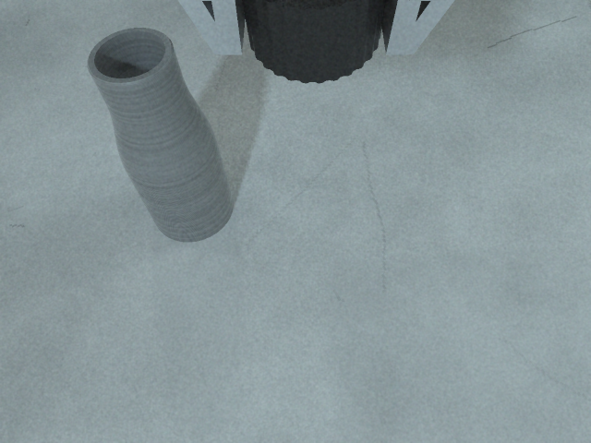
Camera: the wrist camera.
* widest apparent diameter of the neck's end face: 89 px
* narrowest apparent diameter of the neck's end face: 54 px
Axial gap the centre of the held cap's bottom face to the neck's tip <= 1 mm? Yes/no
no
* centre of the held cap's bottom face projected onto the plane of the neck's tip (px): (315, 63)
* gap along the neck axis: 7 mm
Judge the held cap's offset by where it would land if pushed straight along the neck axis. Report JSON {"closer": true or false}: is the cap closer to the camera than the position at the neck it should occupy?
{"closer": true}
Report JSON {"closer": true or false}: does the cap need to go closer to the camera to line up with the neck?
{"closer": false}
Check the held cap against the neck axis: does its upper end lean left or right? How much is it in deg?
2° left
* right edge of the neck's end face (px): (172, 45)
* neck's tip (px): (129, 53)
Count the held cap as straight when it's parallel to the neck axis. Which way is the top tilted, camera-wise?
Toward the camera.
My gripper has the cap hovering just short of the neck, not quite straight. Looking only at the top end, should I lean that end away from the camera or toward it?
Away from the camera.
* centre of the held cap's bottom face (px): (314, 31)
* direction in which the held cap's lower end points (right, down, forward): [0.05, 0.41, 0.91]
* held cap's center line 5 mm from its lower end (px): (313, 8)
